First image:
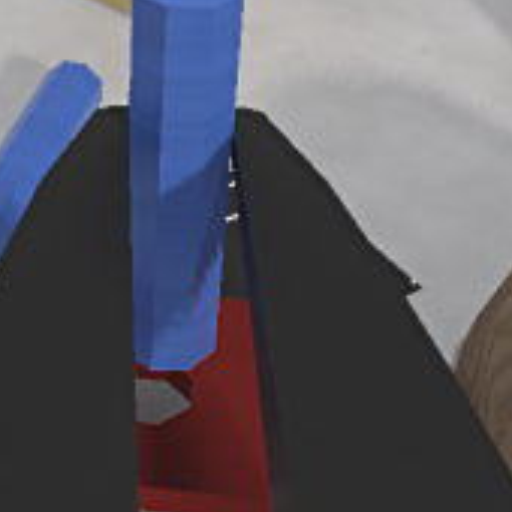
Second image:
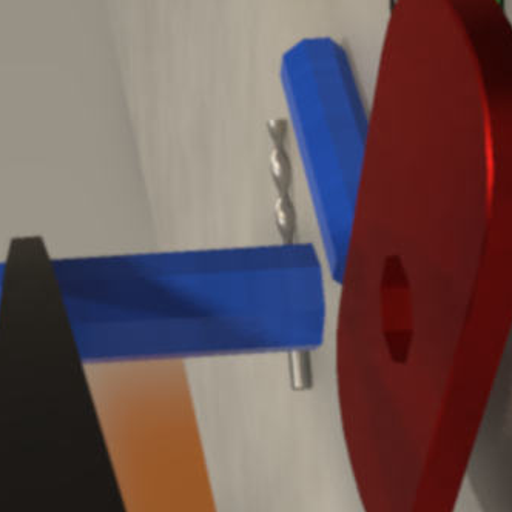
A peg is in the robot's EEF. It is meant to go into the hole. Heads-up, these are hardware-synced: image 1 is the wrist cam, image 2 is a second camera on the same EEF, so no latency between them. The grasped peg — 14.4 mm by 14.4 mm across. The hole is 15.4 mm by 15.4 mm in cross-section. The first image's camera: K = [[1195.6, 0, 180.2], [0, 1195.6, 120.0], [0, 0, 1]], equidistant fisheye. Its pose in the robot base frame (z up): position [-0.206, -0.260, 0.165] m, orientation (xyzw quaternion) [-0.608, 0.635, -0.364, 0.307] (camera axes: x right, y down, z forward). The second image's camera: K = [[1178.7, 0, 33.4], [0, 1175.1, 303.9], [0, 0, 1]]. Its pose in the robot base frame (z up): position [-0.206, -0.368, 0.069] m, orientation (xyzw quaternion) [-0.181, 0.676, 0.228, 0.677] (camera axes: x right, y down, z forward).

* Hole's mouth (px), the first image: [144, 388]
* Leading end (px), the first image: [168, 338]
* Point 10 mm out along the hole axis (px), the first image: [147, 345]
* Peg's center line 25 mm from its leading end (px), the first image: [174, 213]
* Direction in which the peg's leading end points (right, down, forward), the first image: [-0.05, 0.84, 0.54]
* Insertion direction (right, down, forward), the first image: [-0.05, 0.84, 0.55]
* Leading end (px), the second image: [313, 297]
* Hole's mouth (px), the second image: [395, 309]
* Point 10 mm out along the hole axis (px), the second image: [325, 313]
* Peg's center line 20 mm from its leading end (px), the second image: [171, 305]
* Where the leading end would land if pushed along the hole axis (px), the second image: [399, 291]
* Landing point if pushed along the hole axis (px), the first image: [164, 390]
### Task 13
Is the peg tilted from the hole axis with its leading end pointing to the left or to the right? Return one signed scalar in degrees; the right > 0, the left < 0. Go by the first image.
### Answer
0
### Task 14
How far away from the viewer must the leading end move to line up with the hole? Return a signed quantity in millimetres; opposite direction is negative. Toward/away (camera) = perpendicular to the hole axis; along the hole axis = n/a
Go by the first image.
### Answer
0.2
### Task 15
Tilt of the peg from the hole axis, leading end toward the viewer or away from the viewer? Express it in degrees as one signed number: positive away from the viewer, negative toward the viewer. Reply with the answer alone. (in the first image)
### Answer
0
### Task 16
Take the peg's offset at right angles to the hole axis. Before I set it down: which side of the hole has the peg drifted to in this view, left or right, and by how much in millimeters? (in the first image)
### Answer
Right, 3.3 millimeters
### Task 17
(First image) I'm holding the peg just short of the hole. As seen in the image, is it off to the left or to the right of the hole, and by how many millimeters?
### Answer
To the right, 3.3 mm
